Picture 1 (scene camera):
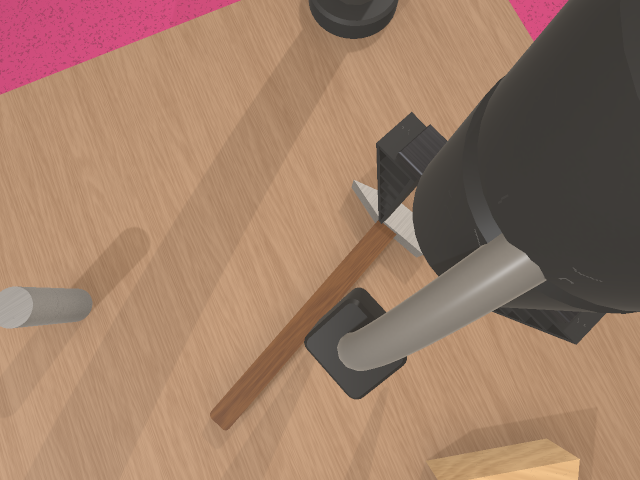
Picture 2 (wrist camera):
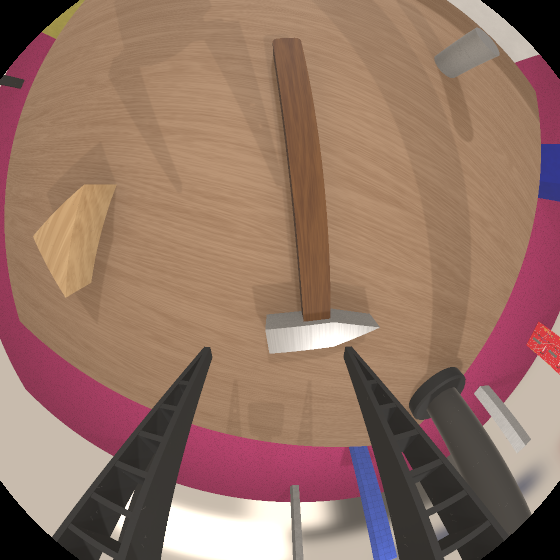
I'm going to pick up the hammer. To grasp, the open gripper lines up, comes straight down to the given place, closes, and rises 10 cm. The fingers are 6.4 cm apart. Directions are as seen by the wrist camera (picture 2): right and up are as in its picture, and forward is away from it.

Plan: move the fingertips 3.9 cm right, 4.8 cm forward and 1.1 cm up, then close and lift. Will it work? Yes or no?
No

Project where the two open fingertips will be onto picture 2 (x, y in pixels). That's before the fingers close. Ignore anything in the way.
(289, 314) and (376, 312)

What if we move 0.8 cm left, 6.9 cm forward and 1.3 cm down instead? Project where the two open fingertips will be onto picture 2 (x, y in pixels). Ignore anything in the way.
(229, 339) and (309, 340)

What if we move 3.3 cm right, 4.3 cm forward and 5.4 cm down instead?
(280, 402) and (363, 395)

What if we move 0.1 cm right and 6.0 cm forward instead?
(236, 326) and (322, 326)

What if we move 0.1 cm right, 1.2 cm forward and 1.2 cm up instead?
(218, 322) and (340, 322)

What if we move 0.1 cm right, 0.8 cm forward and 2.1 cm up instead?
(215, 307) and (343, 306)

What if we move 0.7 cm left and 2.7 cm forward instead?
(214, 337) and (321, 338)
